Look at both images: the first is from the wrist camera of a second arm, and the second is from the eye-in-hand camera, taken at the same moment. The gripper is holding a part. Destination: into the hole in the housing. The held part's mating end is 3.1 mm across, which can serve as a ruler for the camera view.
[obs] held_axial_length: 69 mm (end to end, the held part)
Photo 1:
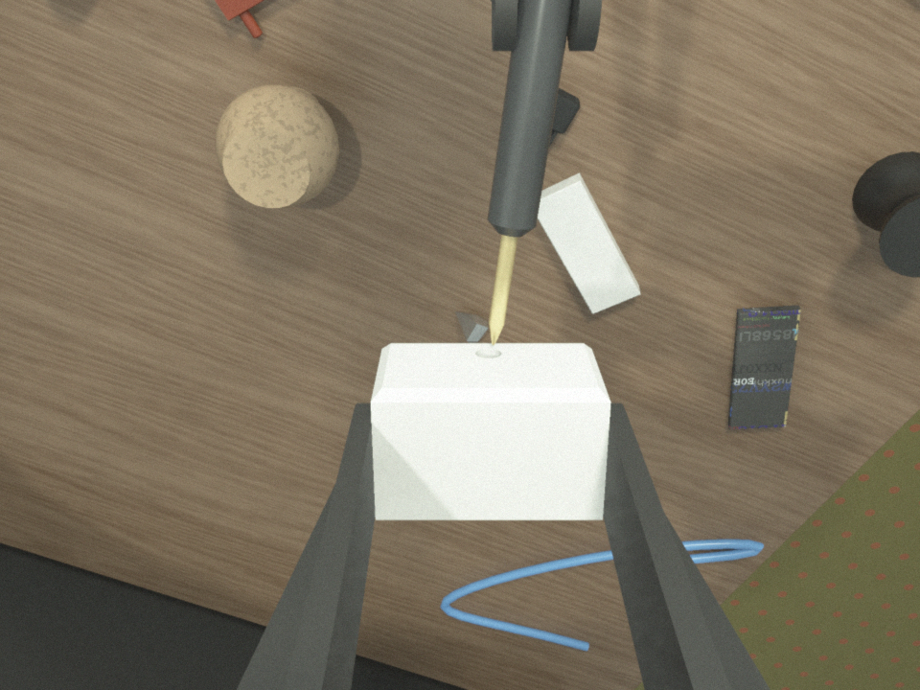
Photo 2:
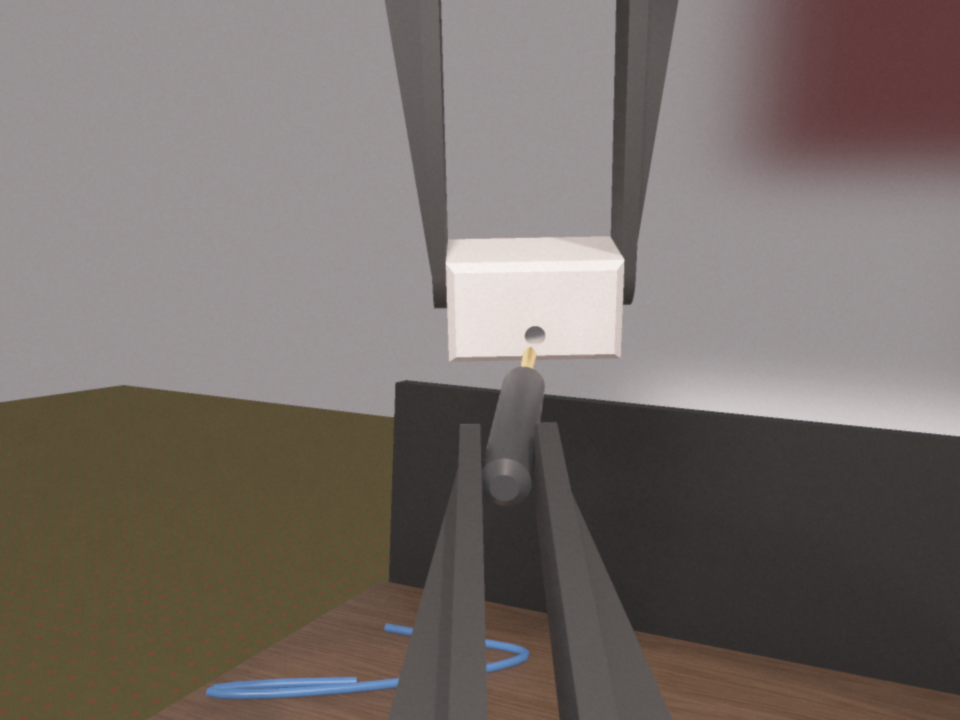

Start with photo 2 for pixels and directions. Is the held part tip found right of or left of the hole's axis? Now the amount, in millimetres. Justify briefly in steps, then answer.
Leading end at (531, 347), hole at (535, 335)
Gap along the axis ≈ 0.6 mm
Pushed straight in, it lands at (530, 346)
Its miss has a component of 6.0 px left
Scale that way ≈ 4.23 px/mm
Offset = 6.0 / 4.23 = 1.4 mm
=> Left, 1.4 mm

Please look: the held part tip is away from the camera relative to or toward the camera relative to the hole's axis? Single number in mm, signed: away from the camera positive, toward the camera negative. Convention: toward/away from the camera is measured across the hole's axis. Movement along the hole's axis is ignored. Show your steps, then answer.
Photo 2: leading end at (531, 347), hole at (535, 335)
Photo 1: leading end at (493, 345), hole at (488, 353)
Let g be the gap along the axis, d the offset away from photo 2's camera, and s the offset to the right in photo 2
s ≈ -1.4 mm
In photo 2 it looks 2.5 mm out along the axis: 0.34 g + 0.94 d + 0.01 s = 2.5
In photo 1 it looks 1.6 mm out along the axis: 0.92 g + 0.37 d - 0.08 s = 1.6
Solving: g = 0.6 mm, d = 2.4 mm
=> 2.4

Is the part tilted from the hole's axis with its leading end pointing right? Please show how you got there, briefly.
Leading end at (531, 347)
50 mm back along its center line: (513, 438)
If it were straight, that would be at (547, 438)
The difference has a component of 33.2 px left
At about 5.34 px/mm, that's 33.2 / 5.34 = 6.2 mm
Its rear end leans asin(6.2 / 50) = 7° that way, so its leading end points right
=> Yes
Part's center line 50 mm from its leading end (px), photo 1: (533, 76)
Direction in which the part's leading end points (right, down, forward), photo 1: [-0.13, 0.92, 0.37]
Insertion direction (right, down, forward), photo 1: [0.00, 0.93, 0.37]
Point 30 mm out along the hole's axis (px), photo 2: (544, 383)
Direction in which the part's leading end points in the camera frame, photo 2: [0.12, -0.35, 0.93]
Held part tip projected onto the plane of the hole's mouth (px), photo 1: (493, 348)
